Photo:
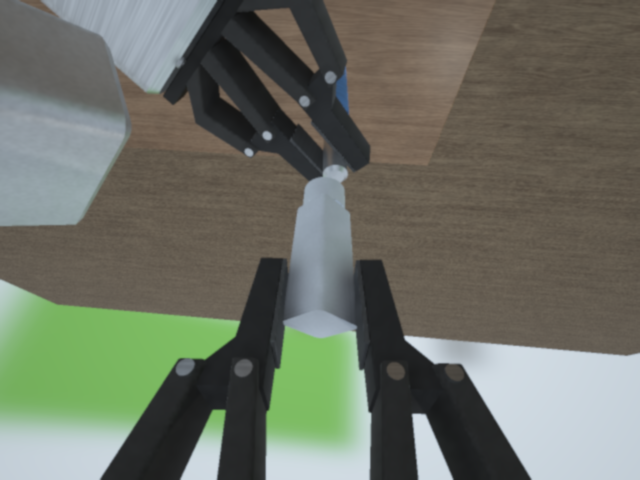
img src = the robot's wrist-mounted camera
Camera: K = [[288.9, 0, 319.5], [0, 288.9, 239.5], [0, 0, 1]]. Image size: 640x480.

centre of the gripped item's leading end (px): (324, 192)
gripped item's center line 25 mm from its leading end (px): (323, 231)
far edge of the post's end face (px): (335, 183)
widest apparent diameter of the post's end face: 18 px
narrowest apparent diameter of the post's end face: 13 px
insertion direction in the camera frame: [0.02, -0.82, 0.57]
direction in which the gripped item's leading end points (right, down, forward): [0.04, -0.80, 0.60]
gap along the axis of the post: 11.2 mm
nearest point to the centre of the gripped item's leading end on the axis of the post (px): (335, 193)
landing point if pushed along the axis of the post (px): (324, 176)
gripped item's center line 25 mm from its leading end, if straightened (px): (324, 233)
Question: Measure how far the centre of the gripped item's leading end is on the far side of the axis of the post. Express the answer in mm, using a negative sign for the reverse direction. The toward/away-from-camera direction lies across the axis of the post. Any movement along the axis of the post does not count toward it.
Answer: -0.7
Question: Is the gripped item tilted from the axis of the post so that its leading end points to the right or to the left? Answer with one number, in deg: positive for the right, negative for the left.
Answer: 1
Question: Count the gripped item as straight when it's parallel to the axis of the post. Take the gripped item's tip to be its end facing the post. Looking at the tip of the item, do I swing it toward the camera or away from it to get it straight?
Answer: Toward
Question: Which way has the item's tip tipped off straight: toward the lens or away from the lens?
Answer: Away from the lens, by 2°.
